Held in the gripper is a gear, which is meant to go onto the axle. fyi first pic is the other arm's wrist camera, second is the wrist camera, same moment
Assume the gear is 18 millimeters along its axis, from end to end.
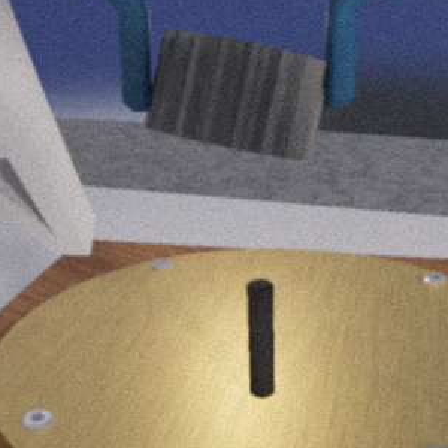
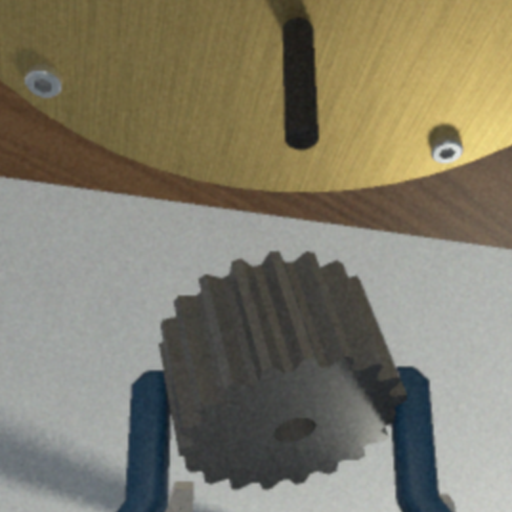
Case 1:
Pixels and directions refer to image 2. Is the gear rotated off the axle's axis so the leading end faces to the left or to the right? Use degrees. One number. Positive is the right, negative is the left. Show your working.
Leading end at [264, 327]
10 mm back along its center line: [280, 381]
If it were straight, that would be at [265, 389]
The difference has a component of 16.0 px to the right
At about 7.11 px/mm, that's 16.0 / 7.11 = 2.3 mm
Its rear end leans asin(2.3 / 10) = 13° that way, so its leading end points to the left
Answer: -13

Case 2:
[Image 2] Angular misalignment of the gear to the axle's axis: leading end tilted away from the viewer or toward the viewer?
away

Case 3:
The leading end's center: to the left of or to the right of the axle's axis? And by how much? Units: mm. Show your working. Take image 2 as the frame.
Leading end at [264, 327], axle at [301, 140]
Gap along the axis ≈ 30.6 mm
Pushed straight on, it lands at [264, 166]
Its miss has a component of 38.3 px to the left
Scale that way ≈ 6.13 px/mm
Offset = 38.3 / 6.13 = 6.2 mm
Answer: left, 6.2 mm

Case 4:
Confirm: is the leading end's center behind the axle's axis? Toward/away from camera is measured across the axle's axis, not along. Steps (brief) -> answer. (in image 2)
Image 2: leading end at [264, 327], axle at [301, 140]
Image 1: leading end at [227, 143], axle at [260, 282]
Let g be the gap along the axis, d the offset away from image 2's camera, and s the offset to the right in image 2
s ≈ -6.3 mm
In image 2 it looks 26.4 mm out along the axis: 0.73 g + 0.68 d + 0.02 s = 26.4
In image 1 it looks 25.8 mm out along the axis: 0.92 g - 0.38 d + 0.03 s = 25.8
Solving: g = 30.7 mm, d = 6.0 mm
Answer: yes
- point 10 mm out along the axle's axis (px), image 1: [259, 236]
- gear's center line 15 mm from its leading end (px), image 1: [244, 63]
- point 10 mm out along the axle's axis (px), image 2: [303, 190]
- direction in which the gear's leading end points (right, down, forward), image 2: [-0.23, -0.76, 0.61]
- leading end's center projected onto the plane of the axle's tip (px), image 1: [230, 295]

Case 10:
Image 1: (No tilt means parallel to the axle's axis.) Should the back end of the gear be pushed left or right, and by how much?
Left, 13°

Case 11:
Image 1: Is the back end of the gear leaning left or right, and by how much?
Right, 13°

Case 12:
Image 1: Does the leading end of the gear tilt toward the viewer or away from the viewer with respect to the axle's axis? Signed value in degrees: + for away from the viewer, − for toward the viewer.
-10

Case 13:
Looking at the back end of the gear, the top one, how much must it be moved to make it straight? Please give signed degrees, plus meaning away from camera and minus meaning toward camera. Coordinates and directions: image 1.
-10°
